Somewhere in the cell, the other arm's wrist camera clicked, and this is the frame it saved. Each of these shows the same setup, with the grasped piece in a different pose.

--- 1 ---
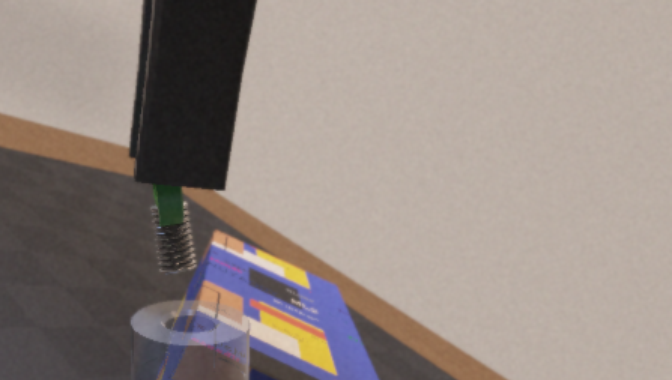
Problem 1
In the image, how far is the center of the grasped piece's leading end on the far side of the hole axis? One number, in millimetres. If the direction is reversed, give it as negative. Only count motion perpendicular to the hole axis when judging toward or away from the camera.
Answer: 10.7
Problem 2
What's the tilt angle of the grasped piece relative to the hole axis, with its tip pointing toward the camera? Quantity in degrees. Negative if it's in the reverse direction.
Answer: 5
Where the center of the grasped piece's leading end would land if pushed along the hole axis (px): (177, 294)
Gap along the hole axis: 4.0 mm

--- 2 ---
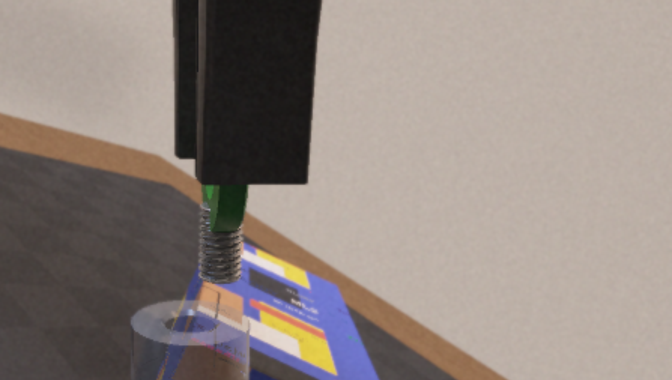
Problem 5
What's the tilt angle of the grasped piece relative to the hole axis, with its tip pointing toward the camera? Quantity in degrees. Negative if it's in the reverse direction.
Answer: -3
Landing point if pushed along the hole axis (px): (218, 321)
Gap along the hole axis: 6.3 mm

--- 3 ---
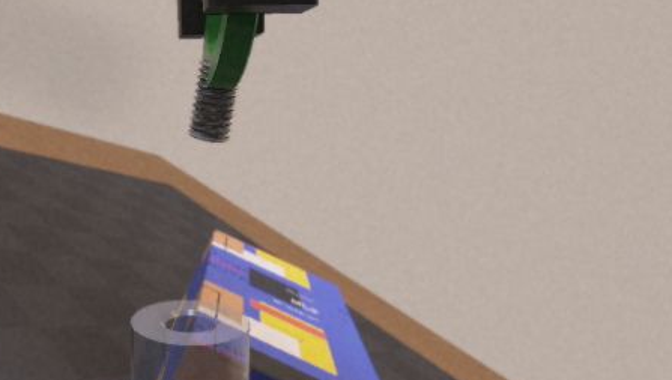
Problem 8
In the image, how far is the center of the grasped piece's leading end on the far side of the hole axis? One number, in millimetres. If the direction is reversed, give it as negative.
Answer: 1.9
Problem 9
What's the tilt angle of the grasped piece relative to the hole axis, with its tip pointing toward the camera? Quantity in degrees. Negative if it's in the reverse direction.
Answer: -10
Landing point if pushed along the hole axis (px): (205, 315)
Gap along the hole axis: 25.4 mm

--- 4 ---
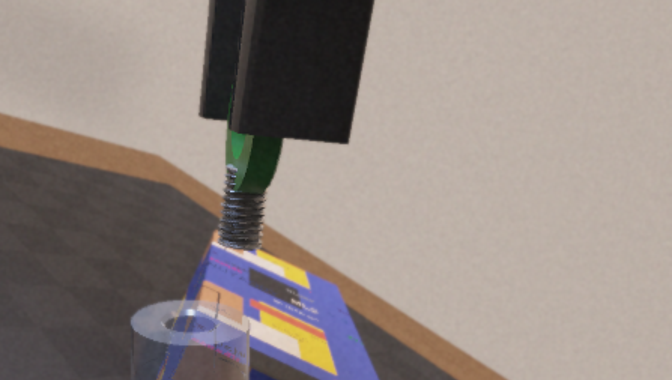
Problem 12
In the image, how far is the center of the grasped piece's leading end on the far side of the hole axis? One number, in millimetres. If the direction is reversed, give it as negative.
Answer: -3.8
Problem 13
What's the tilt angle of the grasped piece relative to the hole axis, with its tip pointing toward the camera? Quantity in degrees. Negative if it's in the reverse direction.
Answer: 1
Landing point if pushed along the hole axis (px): (237, 333)
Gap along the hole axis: 11.9 mm

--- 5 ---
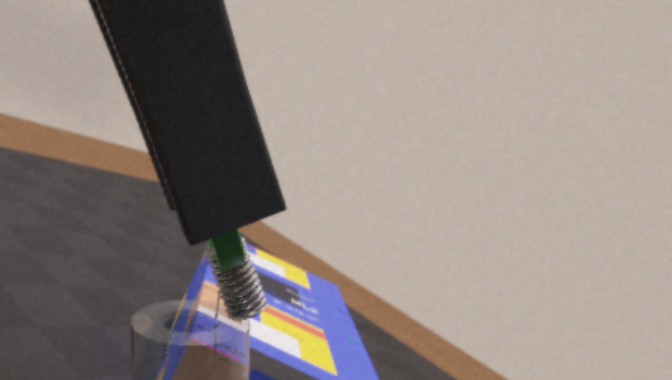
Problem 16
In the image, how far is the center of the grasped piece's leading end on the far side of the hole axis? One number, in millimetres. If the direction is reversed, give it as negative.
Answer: 1.5
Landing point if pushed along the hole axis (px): (247, 318)
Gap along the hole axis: 1.1 mm

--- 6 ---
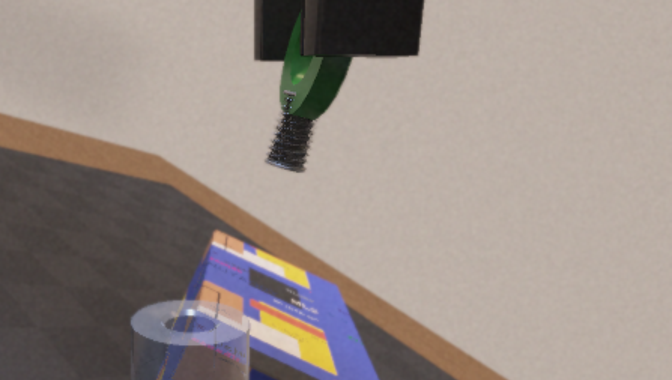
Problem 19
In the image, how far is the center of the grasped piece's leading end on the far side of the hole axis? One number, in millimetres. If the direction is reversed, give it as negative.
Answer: 2.4
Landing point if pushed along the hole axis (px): (279, 318)
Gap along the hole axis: 21.4 mm

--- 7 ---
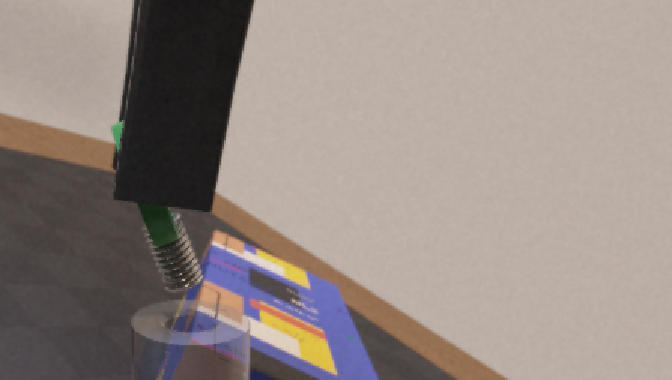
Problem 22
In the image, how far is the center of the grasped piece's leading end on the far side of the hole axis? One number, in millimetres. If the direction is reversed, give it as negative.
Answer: 5.5
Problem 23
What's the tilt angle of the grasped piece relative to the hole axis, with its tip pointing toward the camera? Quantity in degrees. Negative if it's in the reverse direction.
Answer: -3
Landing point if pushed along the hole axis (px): (184, 306)
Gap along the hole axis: 3.5 mm

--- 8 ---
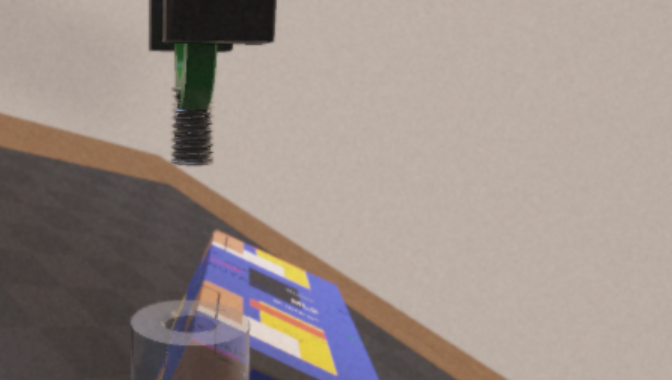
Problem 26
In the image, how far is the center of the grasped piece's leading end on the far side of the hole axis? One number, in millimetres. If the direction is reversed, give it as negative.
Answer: 0.0
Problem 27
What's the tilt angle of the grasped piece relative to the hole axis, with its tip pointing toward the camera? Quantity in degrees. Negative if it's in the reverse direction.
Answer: 0
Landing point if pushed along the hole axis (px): (190, 320)
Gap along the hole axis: 22.0 mm
